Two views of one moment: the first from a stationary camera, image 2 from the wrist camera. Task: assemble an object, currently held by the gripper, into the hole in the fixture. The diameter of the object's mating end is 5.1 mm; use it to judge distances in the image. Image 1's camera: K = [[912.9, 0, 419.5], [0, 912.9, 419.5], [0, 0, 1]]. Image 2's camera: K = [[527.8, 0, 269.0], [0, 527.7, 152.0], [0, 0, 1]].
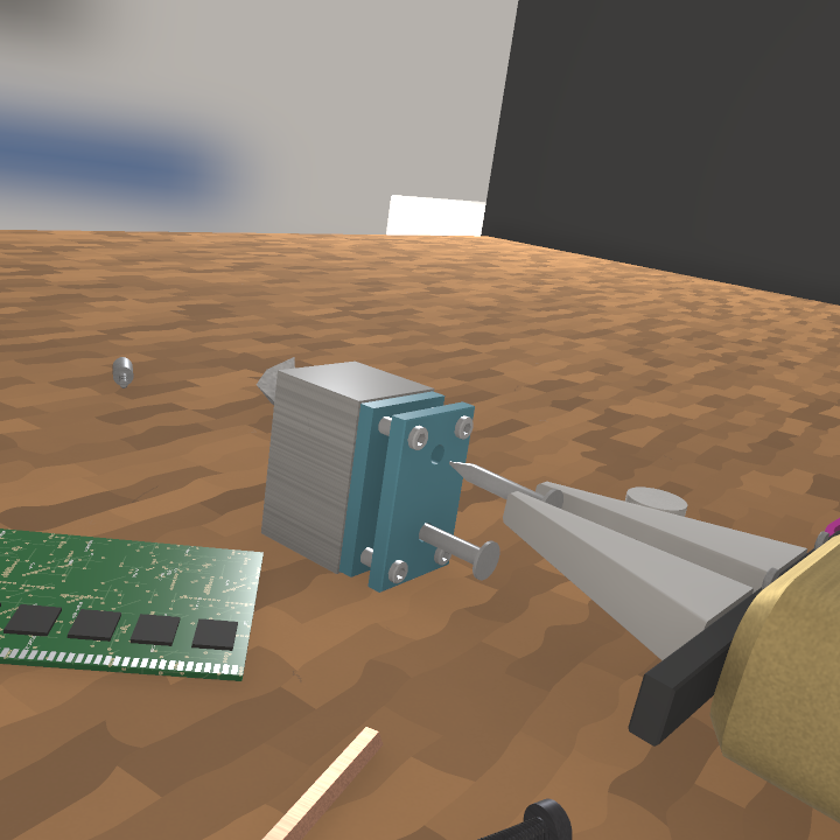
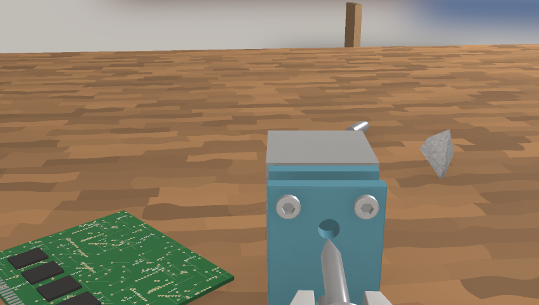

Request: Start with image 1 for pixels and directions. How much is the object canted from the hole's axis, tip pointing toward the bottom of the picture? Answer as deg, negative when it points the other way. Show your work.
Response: Tip at (449, 462)
20 mm back along its center line: (507, 489)
If it were straight, that would be at (508, 486)
The difference has a component of 3.5 px toward the bottom of the picture
At about 3.75 px/mm, that's 3.5 / 3.75 = 0.9 mm
Its back end leans asin(0.9 / 20) = 3° that way, so its tip points toward the top of the picture
=> -3
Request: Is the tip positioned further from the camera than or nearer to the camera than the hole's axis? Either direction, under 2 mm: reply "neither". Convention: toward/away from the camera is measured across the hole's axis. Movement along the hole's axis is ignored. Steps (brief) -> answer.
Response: Image 1: tip at (449, 462), hole at (437, 454)
Image 2: tip at (328, 240), hole at (329, 229)
Let g be the gap along the axis, d the offset away from image 1's camera, and s the offset downward in image 1
s ≈ 0.9 mm
In image 1 it looks 4.0 mm out along the axis: 0.83 g + 0.56 d = 4.0
In image 2 it looks -0.8 mm across the axis (right is positive): 0.83 d - 0.56 s = -0.8
Solving: g = 5.1 mm, d = -0.4 mm
=> neither
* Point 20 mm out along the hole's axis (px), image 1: (494, 477)
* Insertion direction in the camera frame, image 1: [-0.76, -0.29, 0.58]
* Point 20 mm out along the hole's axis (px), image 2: (336, 268)
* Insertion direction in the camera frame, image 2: [0.01, -0.32, 0.95]
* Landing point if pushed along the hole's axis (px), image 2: (326, 231)
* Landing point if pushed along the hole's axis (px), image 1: (435, 457)
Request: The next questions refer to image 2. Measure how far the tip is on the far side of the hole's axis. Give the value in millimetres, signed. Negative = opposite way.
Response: 0.5
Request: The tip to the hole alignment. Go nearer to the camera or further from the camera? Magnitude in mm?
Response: Nearer, 0.5 mm
